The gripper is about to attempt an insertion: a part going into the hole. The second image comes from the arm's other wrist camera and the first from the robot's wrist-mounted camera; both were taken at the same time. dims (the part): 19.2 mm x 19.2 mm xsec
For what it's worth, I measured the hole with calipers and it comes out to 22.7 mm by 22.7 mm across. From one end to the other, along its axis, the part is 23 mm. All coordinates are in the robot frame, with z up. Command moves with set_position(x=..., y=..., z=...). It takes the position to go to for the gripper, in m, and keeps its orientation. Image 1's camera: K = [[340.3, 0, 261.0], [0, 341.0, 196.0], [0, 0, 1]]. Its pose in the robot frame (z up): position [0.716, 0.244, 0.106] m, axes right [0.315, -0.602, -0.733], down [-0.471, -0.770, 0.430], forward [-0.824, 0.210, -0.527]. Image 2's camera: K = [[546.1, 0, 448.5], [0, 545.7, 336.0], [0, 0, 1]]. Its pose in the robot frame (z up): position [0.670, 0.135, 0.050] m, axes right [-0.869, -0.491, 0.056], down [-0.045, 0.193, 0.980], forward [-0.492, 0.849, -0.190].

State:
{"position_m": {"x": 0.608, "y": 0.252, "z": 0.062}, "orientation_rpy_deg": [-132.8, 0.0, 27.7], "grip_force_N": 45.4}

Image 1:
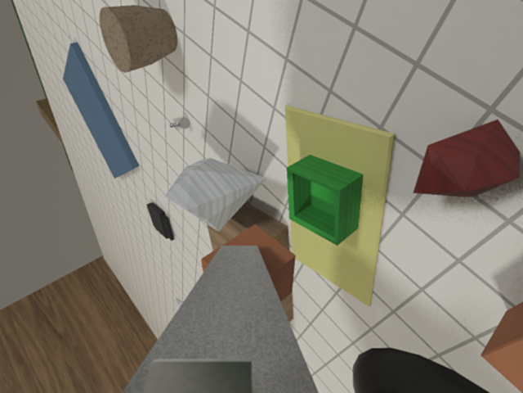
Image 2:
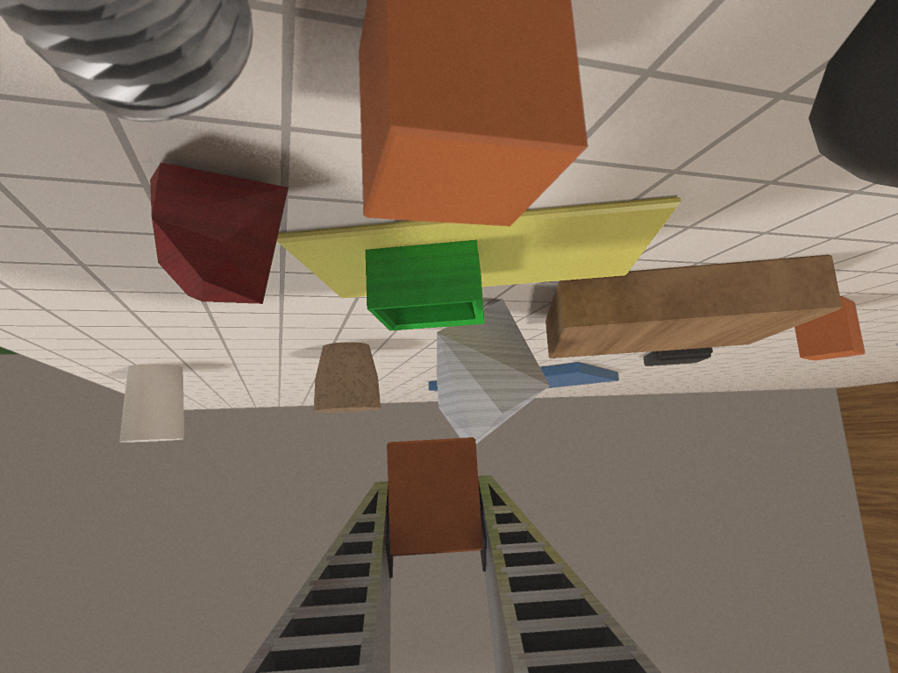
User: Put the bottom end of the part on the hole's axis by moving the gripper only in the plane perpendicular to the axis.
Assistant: set_position(x=0.602, y=0.260, z=0.062)
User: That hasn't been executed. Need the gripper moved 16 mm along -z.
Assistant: set_position(x=0.608, y=0.252, z=0.046)
